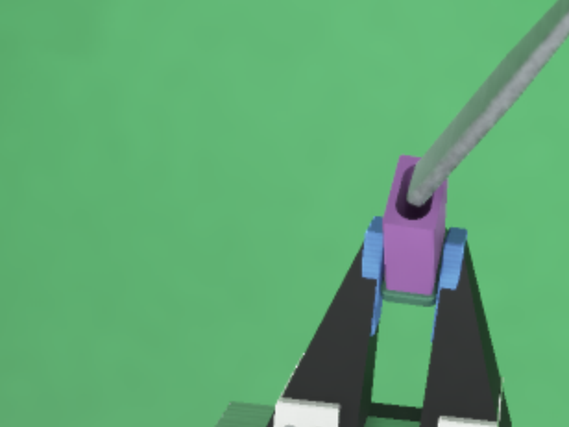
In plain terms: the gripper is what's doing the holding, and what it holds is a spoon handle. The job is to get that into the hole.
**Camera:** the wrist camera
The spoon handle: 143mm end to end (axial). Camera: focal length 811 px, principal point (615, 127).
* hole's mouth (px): (416, 191)
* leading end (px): (414, 190)
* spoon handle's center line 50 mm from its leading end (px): (507, 82)
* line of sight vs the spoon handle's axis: 34°
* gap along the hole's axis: 7.3 mm
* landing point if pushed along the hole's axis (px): (413, 206)
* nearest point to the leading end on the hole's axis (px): (416, 175)
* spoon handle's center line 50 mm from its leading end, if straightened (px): (414, 51)

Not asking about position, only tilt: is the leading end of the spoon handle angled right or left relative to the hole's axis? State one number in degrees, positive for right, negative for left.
-21

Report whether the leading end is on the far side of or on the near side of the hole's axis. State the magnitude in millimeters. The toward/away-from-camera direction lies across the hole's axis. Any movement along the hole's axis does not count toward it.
near side, 4.4 mm

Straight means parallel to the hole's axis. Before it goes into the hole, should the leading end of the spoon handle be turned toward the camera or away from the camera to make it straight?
toward

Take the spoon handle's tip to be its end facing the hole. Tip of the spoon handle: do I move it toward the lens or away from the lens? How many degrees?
Toward the lens, 5°
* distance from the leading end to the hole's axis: 4.5 mm
